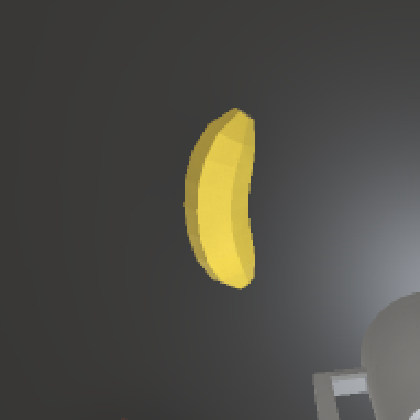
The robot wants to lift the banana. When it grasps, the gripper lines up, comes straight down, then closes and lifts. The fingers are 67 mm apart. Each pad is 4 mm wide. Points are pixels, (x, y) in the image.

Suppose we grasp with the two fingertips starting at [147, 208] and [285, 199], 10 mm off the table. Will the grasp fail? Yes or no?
No
